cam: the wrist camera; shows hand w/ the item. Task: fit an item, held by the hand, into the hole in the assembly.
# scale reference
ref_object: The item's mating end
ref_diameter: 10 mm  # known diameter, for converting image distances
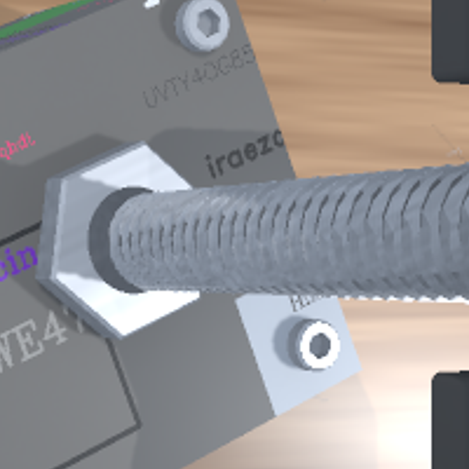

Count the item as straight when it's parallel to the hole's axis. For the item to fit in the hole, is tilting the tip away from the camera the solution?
No
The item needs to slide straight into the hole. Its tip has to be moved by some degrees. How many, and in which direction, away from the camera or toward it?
4 degrees, toward the camera.
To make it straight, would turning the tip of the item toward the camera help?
Yes
